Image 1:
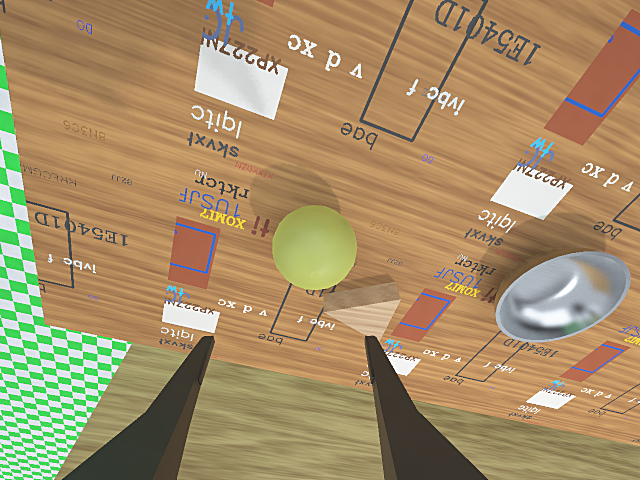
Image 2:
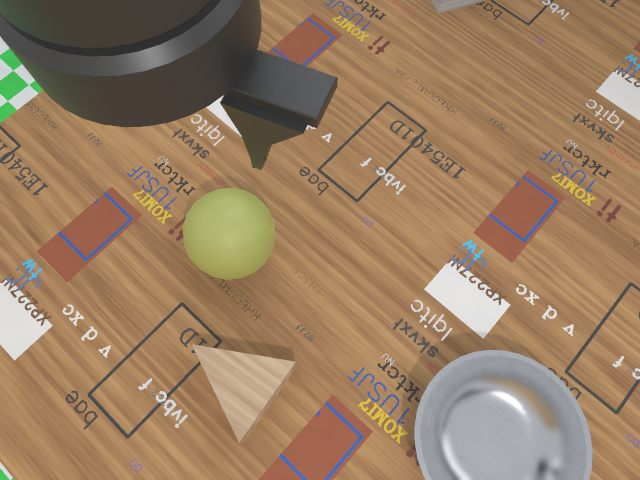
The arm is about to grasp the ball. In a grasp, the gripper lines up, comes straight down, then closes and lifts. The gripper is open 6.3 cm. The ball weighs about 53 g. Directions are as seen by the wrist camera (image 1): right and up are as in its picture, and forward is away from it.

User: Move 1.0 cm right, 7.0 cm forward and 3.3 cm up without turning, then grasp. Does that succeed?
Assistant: Yes

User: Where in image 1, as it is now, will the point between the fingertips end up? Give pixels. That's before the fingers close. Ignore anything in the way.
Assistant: (316, 253)

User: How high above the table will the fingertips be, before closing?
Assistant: 3.4 cm

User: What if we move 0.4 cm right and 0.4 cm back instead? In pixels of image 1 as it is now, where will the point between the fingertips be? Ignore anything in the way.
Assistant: (298, 341)

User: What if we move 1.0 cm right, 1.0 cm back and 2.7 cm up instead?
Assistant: (313, 276)

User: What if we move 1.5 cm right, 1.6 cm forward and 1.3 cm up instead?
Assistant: (323, 301)

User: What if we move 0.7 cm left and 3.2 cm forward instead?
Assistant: (281, 319)
